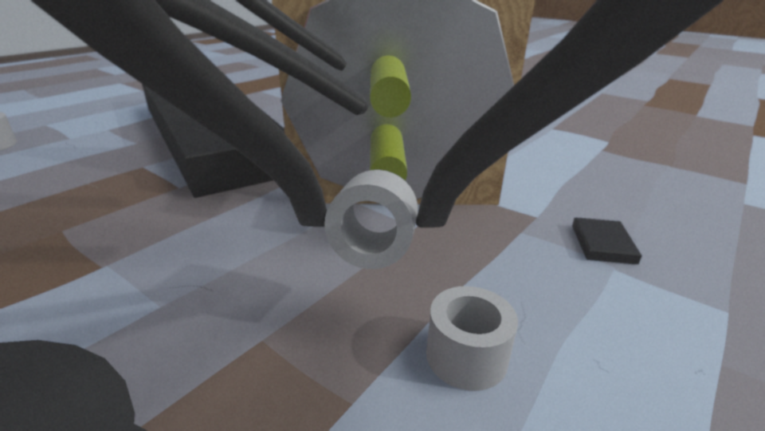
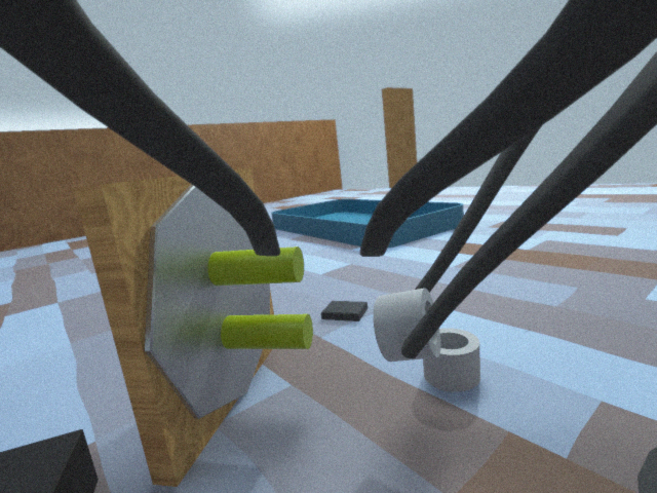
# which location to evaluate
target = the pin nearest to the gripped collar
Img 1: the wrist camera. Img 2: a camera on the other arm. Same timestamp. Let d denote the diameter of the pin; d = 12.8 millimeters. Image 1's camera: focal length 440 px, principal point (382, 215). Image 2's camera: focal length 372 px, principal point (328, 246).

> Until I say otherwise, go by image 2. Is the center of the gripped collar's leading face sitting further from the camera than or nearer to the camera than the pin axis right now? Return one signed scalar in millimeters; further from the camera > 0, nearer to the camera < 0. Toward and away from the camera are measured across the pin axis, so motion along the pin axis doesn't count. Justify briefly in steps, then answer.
Image 2: leading end at (385, 328), pin at (308, 331)
Image 1: leading end at (378, 208), pin at (388, 173)
Let g be the gap along the axis, d the offset away from image 2's camera, and s the offset downward in image 2
s ≈ -0.8 mm
In image 2 it looks 26.2 mm out along the axis: 0.96 g + 0.29 d = 26.2
In image 1 it looks -3.5 mm across the axis (right is positive): 0.86 d - 0.52 s = -3.5
Solving: g = 28.7 mm, d = -4.6 mm
=> -4.6
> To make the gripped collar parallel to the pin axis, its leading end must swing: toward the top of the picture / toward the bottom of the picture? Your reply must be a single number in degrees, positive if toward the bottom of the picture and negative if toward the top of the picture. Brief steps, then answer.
Leading end at (385, 328)
10 mm back along its center line: (413, 324)
If it were straight, that would be at (415, 327)
The difference has a component of 3.4 px toward the top of the picture
At about 3.08 px/mm, that's 3.4 / 3.08 = 1.1 mm
Its rear end leans asin(1.1 / 10) = 6° that way, so its leading end points toward the bottom of the picture
=> -6
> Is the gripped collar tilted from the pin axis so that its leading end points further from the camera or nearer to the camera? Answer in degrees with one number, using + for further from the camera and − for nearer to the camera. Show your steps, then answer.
If it were straight, the gripped collar would be seen about 85° from end-on
It's seen about 71° from end-on
Its rear end leans 85 - 71 = 14° nearer to the camera, so its leading end points further from the camera
=> 14
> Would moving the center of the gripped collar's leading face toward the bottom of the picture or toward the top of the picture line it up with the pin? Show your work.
Leading end at (385, 328), pin at (308, 331)
Gap along the axis ≈ 28.8 mm
Pushed straight on, it lands at (304, 329)
Its miss has a component of 2.3 px toward the top of the picture
Scale that way ≈ 2.81 px/mm
Offset = 2.3 / 2.81 = 0.8 mm
=> Down
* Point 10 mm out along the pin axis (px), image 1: (389, 187)
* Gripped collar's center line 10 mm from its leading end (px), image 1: (372, 220)
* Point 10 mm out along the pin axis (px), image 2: (334, 331)
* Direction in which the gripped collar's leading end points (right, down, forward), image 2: [-0.88, 0.22, 0.42]
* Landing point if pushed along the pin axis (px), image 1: (377, 166)
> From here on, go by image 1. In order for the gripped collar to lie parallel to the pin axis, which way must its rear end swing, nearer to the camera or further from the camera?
Further
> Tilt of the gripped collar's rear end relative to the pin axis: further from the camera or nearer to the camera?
Nearer
